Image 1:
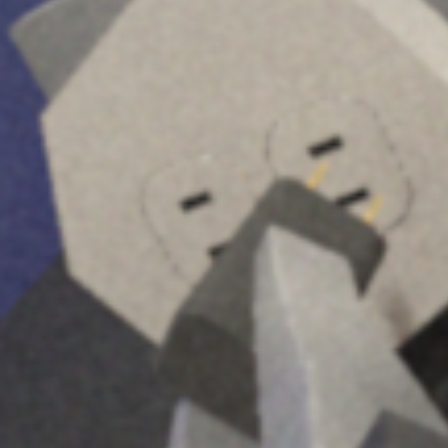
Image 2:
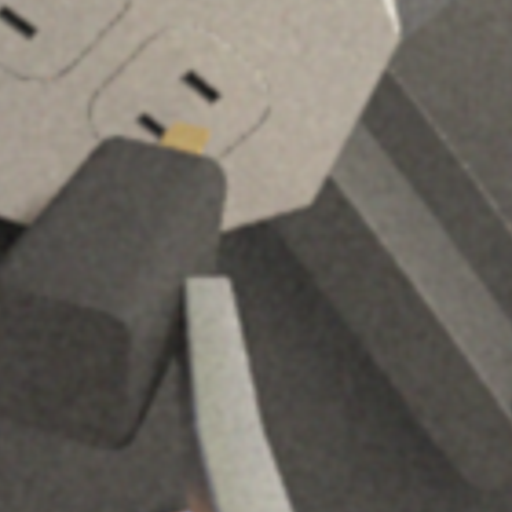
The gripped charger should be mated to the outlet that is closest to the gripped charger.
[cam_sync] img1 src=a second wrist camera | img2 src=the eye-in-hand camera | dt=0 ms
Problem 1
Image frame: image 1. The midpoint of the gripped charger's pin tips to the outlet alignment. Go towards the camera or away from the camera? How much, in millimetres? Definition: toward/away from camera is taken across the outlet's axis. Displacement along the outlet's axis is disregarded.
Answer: 3.1 mm away
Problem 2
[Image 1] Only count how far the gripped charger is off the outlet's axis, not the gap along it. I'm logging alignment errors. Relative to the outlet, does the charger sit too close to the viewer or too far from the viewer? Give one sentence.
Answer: It sits too close to the viewer.
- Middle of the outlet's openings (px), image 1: [339, 173]
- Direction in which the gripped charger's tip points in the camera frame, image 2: [0.34, -0.56, 0.75]
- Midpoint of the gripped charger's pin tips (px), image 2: [189, 160]
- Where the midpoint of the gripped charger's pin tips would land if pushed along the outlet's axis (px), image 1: [355, 164]
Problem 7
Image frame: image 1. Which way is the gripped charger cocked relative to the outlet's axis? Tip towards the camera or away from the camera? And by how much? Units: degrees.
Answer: 9 degrees towards
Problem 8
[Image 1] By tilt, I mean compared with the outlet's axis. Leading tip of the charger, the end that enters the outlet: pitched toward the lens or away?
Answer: Toward the lens
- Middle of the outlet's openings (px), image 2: [177, 108]
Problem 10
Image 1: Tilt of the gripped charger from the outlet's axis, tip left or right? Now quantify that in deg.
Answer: 9 degrees right
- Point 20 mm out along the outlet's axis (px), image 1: [326, 214]
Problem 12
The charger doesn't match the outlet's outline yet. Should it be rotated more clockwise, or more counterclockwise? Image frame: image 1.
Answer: It should be rotated more clockwise.
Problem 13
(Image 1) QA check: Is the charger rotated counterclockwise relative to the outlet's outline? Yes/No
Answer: Yes
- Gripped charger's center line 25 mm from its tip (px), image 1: [304, 258]
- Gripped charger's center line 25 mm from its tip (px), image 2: [144, 231]
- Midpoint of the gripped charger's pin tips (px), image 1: [347, 190]
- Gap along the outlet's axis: 13.3 mm
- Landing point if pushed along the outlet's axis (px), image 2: [196, 120]
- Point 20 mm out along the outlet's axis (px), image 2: [164, 171]
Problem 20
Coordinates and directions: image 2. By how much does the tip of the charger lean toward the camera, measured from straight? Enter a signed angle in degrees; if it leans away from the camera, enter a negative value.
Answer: -7°
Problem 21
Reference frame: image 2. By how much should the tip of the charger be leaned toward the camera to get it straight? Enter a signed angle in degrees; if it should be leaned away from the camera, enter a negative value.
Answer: 7°
